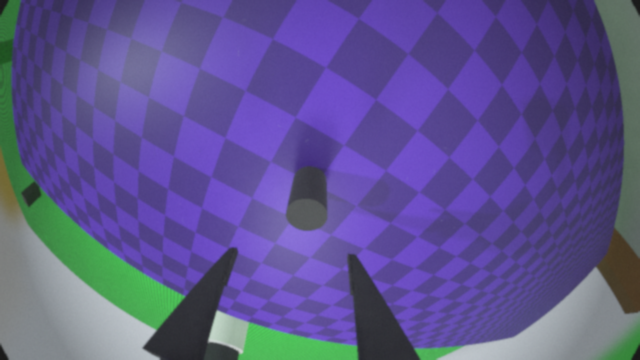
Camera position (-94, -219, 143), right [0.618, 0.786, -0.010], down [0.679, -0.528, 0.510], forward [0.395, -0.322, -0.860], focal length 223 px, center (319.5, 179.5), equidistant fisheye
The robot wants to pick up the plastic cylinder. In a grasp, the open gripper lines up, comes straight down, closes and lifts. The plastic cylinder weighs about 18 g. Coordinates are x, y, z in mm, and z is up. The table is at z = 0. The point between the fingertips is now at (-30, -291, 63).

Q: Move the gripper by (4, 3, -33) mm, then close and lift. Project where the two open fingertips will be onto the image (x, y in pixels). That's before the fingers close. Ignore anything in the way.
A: (258, 215) and (350, 219)

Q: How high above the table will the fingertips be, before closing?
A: 30 mm

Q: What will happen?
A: It slips out as the fingers close.
